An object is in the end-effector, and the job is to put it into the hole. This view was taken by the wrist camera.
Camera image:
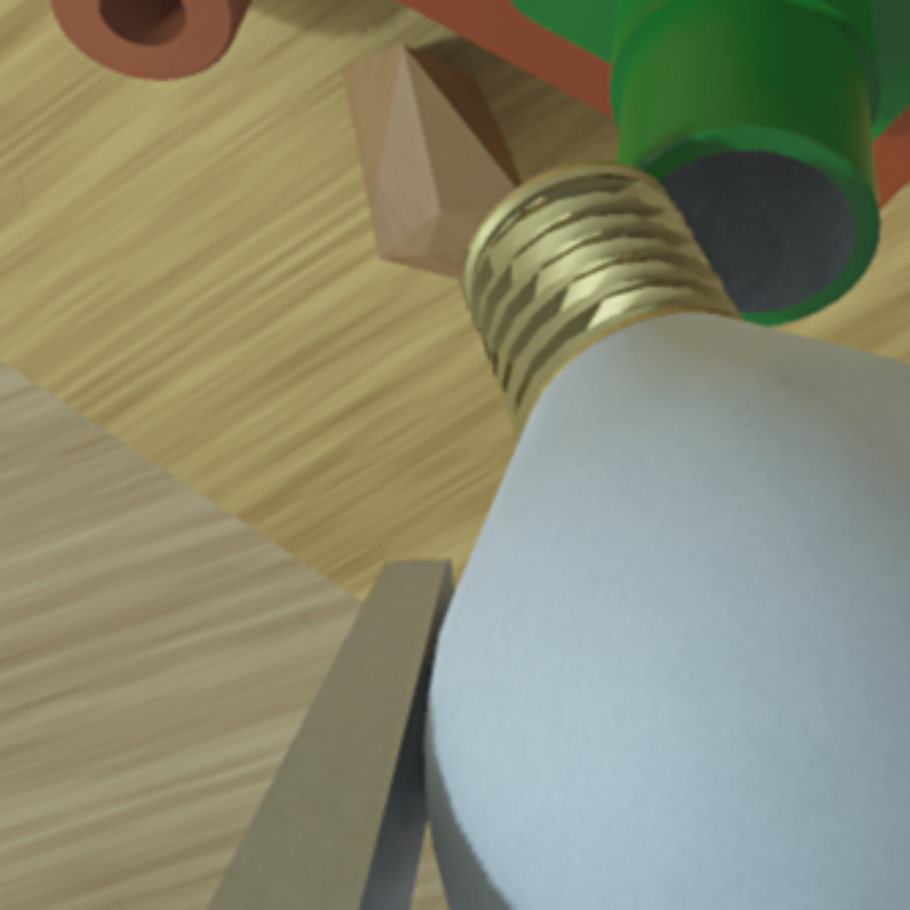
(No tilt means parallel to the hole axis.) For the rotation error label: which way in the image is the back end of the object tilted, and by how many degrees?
Right, 23°

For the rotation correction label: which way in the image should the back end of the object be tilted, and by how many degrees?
Left, 23°

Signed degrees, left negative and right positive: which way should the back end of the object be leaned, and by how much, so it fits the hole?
-23°

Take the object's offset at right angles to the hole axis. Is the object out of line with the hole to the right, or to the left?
left

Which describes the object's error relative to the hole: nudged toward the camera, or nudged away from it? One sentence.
It's nudged toward the camera.
